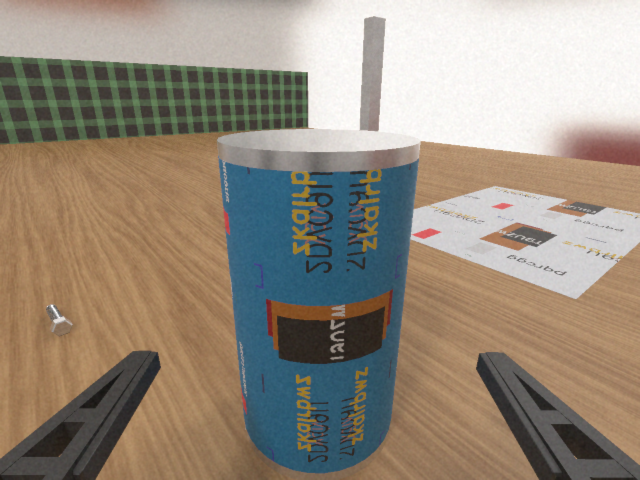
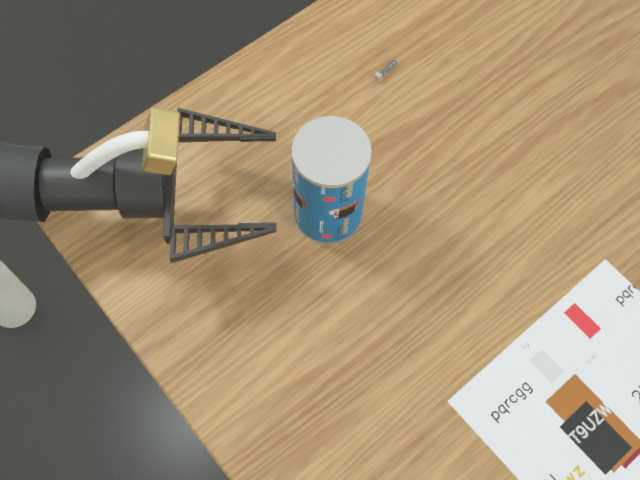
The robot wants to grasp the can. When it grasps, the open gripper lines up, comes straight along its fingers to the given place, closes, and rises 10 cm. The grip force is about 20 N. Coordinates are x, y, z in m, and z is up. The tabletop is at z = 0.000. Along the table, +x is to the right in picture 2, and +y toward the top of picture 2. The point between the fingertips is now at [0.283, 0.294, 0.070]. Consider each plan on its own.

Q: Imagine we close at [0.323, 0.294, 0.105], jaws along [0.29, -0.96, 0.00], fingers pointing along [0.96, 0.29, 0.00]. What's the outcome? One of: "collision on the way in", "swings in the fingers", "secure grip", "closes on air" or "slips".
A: secure grip

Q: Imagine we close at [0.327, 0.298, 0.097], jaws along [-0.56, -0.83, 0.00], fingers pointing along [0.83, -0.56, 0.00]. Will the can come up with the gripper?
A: Yes
